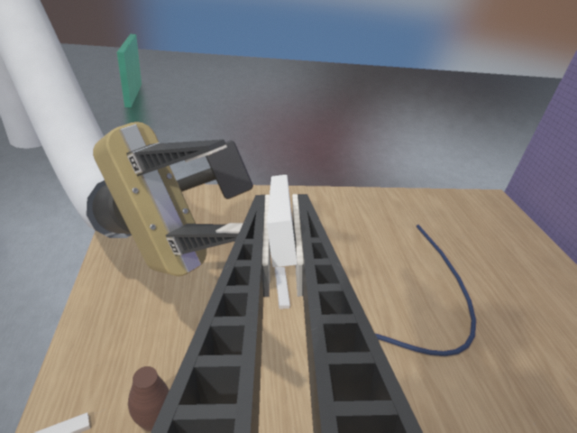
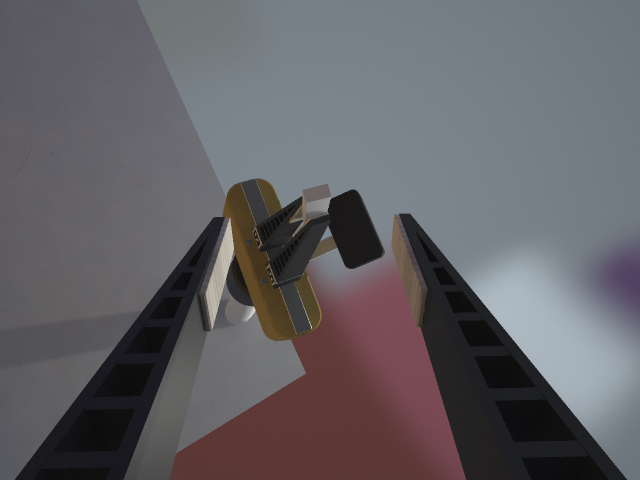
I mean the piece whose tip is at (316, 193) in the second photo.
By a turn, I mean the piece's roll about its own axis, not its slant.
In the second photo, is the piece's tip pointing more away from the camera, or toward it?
Toward
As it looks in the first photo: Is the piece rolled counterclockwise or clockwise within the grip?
Counterclockwise
